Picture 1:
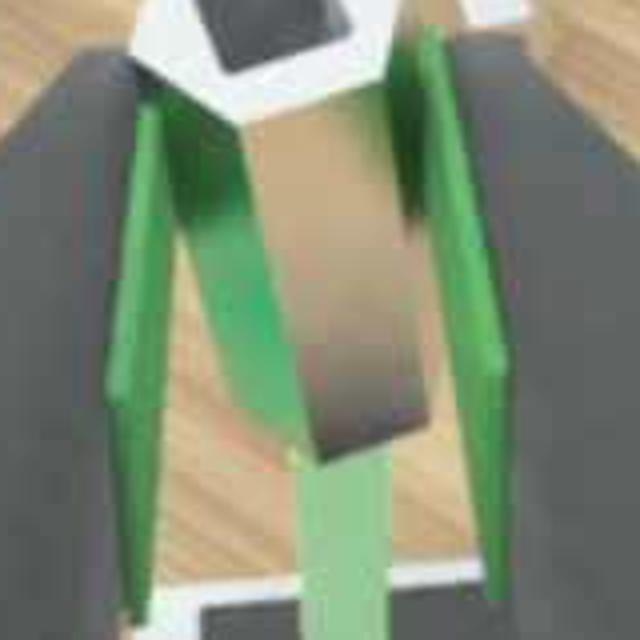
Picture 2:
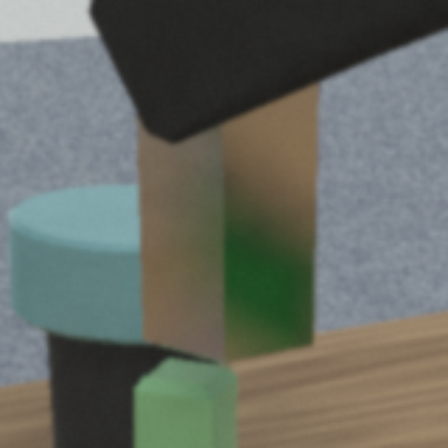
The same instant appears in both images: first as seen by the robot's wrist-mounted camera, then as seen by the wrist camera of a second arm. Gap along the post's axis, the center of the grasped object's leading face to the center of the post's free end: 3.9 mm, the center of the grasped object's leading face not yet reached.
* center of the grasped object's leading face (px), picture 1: (342, 366)
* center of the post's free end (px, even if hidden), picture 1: (337, 351)
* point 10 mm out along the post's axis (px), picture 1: (335, 264)
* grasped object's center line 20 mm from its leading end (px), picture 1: (304, 180)
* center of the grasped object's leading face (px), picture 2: (231, 326)
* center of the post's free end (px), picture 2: (186, 371)
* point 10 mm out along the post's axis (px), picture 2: (187, 241)
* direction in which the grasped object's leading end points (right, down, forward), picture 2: [-0.02, 0.87, 0.49]
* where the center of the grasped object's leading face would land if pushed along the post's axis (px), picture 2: (230, 376)
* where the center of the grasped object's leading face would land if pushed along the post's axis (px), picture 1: (342, 399)
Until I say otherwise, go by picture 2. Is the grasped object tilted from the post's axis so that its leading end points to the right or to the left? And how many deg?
right, 1°
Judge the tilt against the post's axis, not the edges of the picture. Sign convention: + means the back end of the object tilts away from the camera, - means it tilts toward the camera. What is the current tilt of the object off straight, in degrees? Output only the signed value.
-5
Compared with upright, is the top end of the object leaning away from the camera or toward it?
toward
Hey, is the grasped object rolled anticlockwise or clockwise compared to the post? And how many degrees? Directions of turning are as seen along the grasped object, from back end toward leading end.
anticlockwise, 14°
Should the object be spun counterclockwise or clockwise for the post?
Clockwise
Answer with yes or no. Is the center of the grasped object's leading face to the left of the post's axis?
no
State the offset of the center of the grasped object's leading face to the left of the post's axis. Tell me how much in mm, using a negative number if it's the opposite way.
-3.3
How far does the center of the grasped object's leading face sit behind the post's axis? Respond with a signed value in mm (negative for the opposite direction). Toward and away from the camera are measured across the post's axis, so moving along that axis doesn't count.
-1.1
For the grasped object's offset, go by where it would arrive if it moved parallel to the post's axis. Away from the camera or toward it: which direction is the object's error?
Toward the camera.
